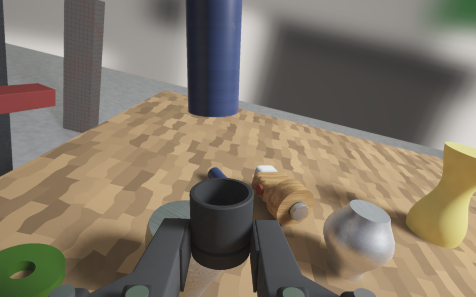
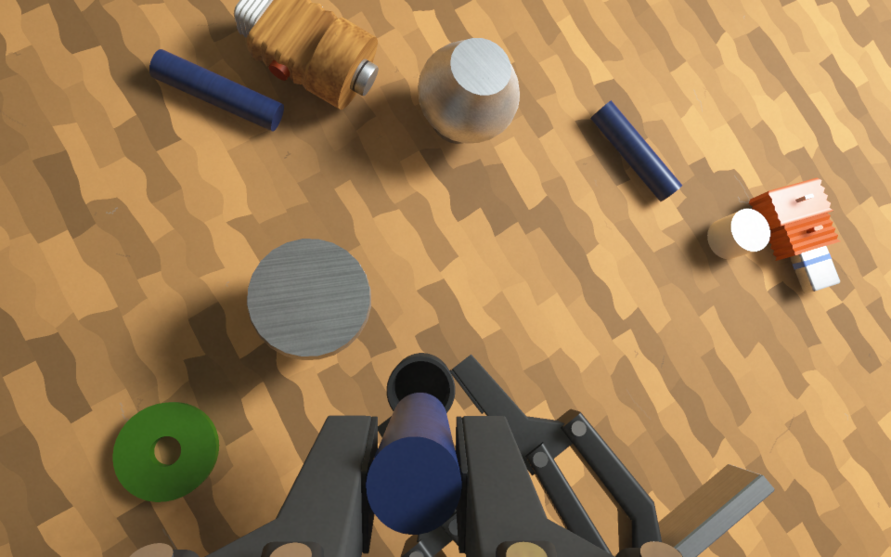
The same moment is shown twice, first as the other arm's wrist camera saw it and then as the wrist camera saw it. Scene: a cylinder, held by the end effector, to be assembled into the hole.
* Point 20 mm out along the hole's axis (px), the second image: [419, 398]
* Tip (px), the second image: [419, 420]
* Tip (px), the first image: [213, 110]
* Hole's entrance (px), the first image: [221, 191]
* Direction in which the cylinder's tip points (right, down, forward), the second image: [-0.03, 0.09, 1.00]
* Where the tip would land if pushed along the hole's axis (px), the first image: [212, 197]

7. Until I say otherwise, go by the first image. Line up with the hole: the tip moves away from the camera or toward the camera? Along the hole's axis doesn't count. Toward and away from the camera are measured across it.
Away

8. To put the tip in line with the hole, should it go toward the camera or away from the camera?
Away
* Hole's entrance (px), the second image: [420, 390]
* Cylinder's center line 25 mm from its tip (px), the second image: [418, 440]
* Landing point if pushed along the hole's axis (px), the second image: [421, 406]
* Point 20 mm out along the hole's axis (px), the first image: [223, 132]
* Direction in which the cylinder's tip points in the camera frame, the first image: [-0.04, 0.93, 0.35]

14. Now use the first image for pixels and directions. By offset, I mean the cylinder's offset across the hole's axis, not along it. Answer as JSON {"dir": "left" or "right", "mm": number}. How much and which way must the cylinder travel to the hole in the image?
{"dir": "right", "mm": 3}

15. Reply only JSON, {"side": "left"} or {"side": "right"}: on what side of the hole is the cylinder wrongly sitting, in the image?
{"side": "left"}
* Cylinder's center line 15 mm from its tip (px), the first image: [213, 54]
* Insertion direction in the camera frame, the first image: [-0.04, 0.93, 0.35]

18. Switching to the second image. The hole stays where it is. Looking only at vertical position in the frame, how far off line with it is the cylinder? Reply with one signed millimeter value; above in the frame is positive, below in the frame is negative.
-5 mm

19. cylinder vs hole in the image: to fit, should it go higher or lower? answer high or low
high
